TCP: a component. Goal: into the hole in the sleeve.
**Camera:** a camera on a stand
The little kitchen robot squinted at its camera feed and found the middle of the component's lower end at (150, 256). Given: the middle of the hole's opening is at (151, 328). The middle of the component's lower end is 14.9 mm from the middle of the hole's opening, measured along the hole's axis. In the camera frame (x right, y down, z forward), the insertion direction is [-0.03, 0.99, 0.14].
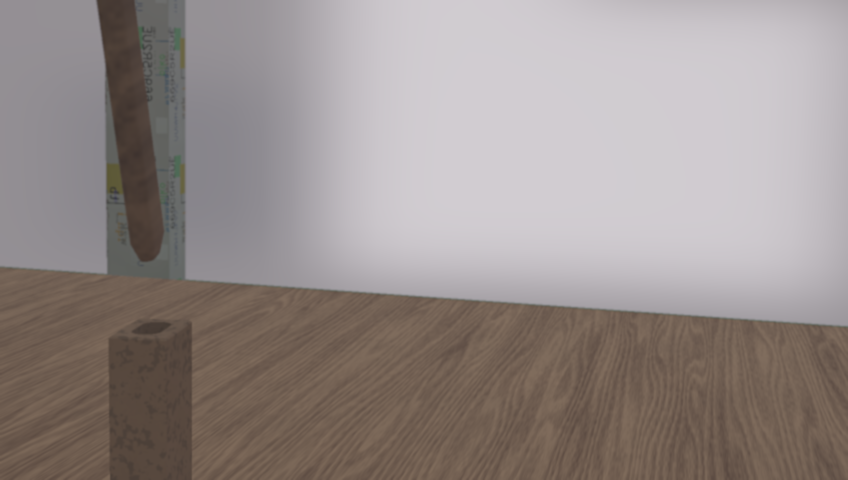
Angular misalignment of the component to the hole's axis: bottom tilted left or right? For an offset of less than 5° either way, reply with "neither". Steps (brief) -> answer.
Bottom at (150, 256)
30 mm back along its center line: (130, 111)
If it were straight, that would be at (149, 107)
The difference has a component of 18.5 px left
At about 5.24 px/mm, that's 18.5 / 5.24 = 3.5 mm
Its rear end leans asin(3.5 / 30) = 7° that way, so its bottom points right
Final answer: right

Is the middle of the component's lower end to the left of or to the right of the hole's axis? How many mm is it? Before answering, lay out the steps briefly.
Bottom at (150, 256), hole at (151, 328)
Gap along the axis ≈ 14.9 mm
Pushed straight in, it lands at (150, 328)
Its miss has a component of 1.4 px left
Scale that way ≈ 5.03 px/mm
Offset = 1.4 / 5.03 = 0.3 mm
Final answer: 0.3 mm left

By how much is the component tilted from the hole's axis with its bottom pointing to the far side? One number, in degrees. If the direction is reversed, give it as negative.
10
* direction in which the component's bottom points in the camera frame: [0.05, 0.94, 0.33]
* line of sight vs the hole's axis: 77°
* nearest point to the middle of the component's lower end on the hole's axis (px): (151, 256)
